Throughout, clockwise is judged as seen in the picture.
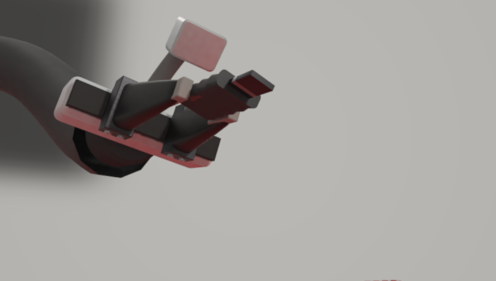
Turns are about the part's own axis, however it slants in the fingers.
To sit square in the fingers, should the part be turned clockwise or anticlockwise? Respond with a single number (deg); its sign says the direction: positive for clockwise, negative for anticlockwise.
-9.1
